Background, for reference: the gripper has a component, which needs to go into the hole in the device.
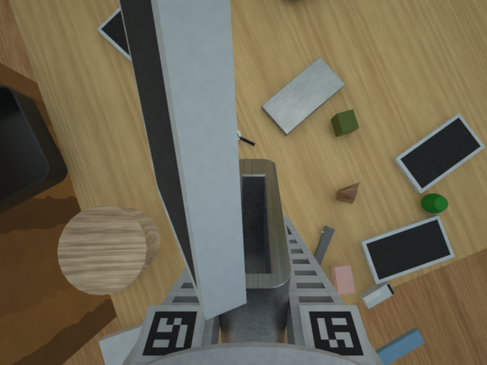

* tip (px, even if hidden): x=190, y=234
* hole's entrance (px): x=253, y=212
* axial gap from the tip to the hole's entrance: 12 mm
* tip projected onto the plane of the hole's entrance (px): x=195, y=266
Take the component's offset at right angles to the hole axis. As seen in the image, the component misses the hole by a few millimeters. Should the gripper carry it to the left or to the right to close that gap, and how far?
To the right, 20 mm
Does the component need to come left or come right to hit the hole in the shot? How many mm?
Right, 20 mm
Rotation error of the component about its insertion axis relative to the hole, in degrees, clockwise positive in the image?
-26
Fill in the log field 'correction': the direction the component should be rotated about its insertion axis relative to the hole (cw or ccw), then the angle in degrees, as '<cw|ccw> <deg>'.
cw 26
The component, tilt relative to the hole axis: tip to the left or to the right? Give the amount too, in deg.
right, 1°
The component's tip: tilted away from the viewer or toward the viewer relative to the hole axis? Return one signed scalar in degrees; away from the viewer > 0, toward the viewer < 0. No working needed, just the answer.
-2
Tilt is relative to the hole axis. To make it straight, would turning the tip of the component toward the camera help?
No
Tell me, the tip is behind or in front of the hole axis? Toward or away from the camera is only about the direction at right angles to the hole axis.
in front
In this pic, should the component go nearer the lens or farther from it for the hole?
Farther
